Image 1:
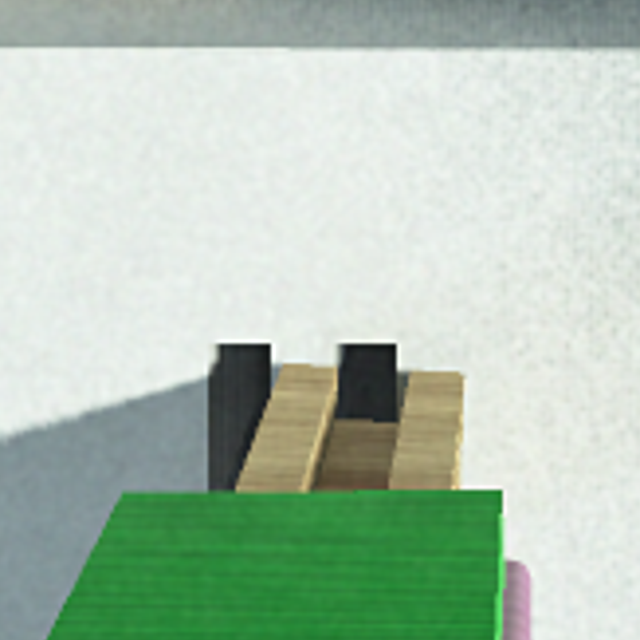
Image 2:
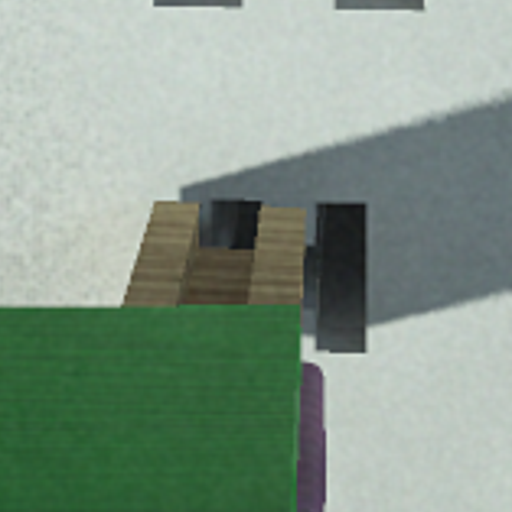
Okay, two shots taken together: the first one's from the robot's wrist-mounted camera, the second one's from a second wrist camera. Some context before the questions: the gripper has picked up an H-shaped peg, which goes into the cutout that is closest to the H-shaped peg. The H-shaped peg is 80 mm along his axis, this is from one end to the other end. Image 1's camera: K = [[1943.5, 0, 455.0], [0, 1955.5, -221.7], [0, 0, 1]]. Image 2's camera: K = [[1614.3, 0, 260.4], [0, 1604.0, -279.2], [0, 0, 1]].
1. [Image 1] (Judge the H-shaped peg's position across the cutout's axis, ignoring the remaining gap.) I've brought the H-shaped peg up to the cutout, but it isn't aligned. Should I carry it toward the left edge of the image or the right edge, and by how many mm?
The left edge, 6 mm
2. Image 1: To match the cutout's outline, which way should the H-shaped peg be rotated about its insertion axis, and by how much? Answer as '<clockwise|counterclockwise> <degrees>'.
counterclockwise 2
